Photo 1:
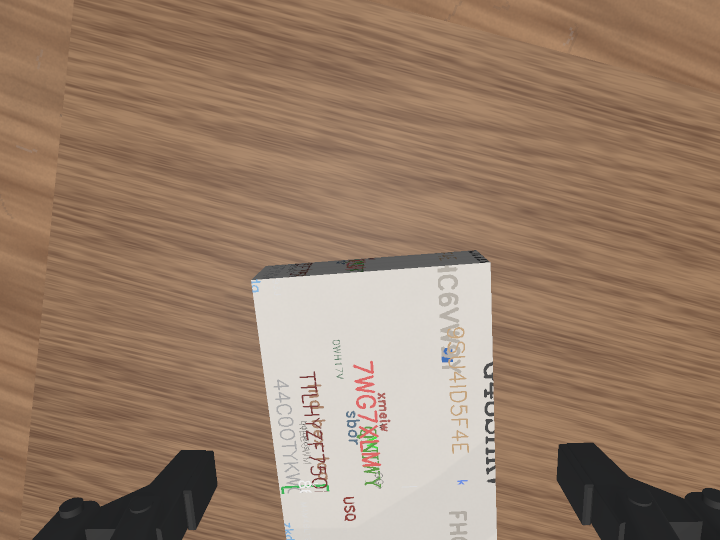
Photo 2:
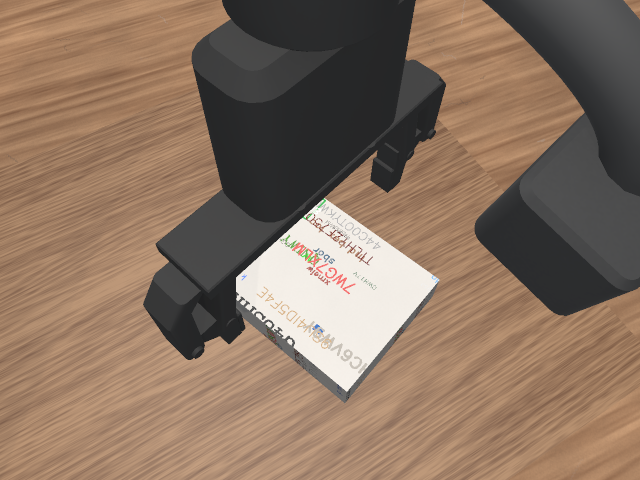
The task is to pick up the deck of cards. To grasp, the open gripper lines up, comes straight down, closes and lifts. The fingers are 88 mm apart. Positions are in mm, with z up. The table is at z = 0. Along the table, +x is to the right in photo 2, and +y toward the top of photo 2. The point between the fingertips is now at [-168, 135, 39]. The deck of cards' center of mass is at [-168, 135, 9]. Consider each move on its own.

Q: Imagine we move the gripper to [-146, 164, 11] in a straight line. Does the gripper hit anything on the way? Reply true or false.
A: true

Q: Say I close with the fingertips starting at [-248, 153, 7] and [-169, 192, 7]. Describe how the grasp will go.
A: It slips out as the fingers close.

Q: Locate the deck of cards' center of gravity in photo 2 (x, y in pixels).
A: [313, 278]

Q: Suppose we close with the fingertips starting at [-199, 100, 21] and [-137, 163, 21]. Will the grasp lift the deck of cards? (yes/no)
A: no

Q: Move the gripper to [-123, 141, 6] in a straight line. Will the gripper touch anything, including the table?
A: Yes.

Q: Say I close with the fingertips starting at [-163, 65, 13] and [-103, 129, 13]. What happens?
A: A finger catches its edge, and pushes it aside.

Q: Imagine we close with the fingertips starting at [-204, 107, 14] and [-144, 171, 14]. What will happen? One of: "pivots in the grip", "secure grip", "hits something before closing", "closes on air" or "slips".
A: secure grip

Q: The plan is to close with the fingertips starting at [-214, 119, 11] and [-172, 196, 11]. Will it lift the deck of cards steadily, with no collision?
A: Yes.

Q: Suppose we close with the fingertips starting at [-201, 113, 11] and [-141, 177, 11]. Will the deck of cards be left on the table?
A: No

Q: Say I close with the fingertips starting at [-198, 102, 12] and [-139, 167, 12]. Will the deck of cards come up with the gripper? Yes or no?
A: Yes

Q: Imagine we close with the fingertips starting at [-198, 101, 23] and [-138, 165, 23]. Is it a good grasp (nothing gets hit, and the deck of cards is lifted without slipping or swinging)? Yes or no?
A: No

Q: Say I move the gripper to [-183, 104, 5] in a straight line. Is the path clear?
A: No.
